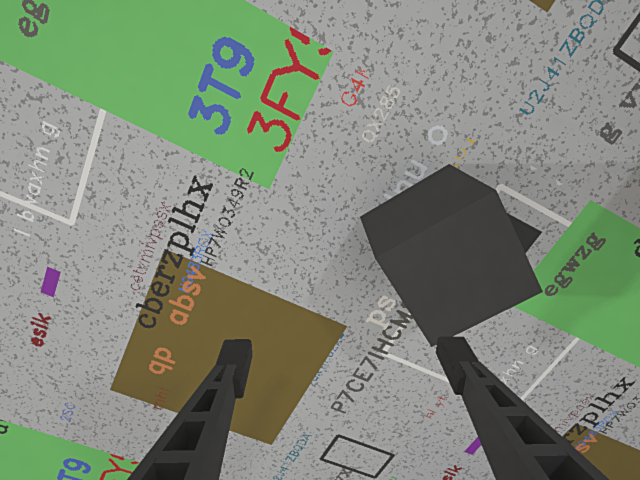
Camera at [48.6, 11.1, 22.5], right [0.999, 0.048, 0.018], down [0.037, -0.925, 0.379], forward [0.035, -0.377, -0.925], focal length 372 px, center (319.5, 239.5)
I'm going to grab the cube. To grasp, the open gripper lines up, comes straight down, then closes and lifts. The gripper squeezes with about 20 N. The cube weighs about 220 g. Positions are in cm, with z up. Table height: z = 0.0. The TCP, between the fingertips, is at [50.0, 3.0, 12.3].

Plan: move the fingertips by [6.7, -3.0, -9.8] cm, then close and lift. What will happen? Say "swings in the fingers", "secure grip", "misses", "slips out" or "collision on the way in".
slips out

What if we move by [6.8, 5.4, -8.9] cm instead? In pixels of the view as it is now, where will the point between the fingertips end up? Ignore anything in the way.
[471, 150]

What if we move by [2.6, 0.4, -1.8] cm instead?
[409, 310]

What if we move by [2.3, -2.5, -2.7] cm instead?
[389, 354]

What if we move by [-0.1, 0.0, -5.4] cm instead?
[333, 272]

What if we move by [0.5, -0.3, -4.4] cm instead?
[348, 289]

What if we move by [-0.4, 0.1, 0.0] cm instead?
[332, 342]

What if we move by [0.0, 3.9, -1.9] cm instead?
[348, 218]

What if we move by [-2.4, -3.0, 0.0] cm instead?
[273, 410]
